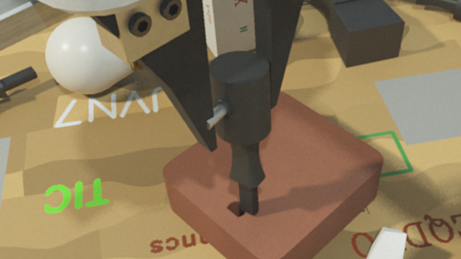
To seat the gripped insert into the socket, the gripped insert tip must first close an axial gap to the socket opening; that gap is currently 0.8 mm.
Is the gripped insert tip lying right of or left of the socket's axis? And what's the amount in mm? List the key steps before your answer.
Tip at (249, 209), socket at (236, 208)
Gap along the axis ≈ 0.8 mm
Pushed straight in, it lands at (250, 211)
Its miss has a component of 12.9 px right
Scale that way ≈ 2.86 px/mm
Offset = 12.9 / 2.86 = 4.5 mm
So: 4.5 mm right

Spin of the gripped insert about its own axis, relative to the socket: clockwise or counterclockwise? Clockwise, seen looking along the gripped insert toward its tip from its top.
Counterclockwise

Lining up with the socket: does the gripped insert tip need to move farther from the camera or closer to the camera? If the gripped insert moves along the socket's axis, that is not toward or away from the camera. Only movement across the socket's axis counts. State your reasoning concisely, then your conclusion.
Tip at (249, 209), socket at (236, 208)
Gap along the axis ≈ 0.8 mm
Pushed straight in, it lands at (250, 211)
Its miss has a component of 3.4 px closer to the camera
Scale that way ≈ 2.32 px/mm
Offset = 3.4 / 2.32 = 1.5 mm
So: Farther

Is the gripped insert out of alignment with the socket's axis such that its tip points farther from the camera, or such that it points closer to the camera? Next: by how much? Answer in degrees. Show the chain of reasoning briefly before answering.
Tip at (249, 209)
50 mm back along its center line: (240, 92)
If it were straight, that would be at (242, 104)
The difference has a component of 12.6 px farther from the camera
At about 2.36 px/mm, that's 12.6 / 2.36 = 5.3 mm
Its top leans asin(5.3 / 50) = 6° that way, so its tip points closer to the camera
So: 6° closer
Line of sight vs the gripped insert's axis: 42°
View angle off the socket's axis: 37°
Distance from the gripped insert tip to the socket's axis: 4.7 mm
